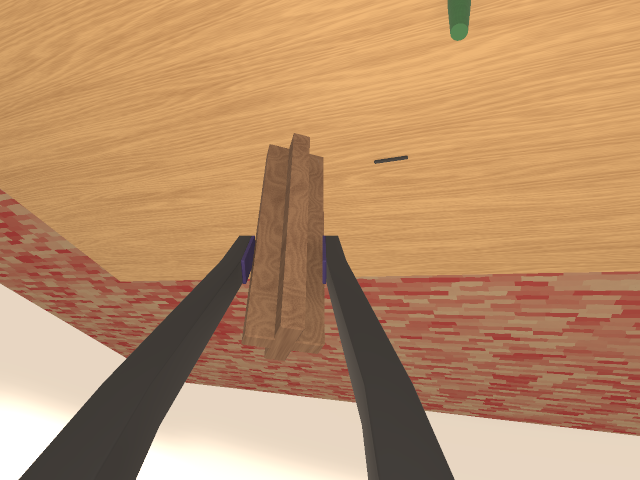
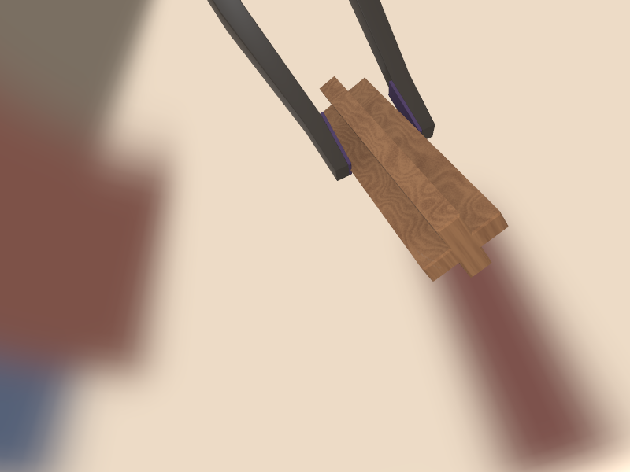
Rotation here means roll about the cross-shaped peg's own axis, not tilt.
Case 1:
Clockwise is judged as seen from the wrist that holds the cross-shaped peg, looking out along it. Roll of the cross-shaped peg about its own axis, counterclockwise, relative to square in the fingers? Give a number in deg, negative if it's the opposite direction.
-17
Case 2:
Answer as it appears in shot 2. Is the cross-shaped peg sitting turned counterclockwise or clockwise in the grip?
Counterclockwise
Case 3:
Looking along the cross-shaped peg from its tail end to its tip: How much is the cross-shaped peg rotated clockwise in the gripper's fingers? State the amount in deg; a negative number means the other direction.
17
